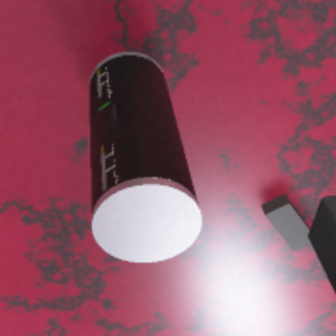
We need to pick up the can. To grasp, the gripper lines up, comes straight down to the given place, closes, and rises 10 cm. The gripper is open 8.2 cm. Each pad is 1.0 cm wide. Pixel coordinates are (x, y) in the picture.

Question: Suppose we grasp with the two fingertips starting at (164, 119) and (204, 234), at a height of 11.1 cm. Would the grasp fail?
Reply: Yes
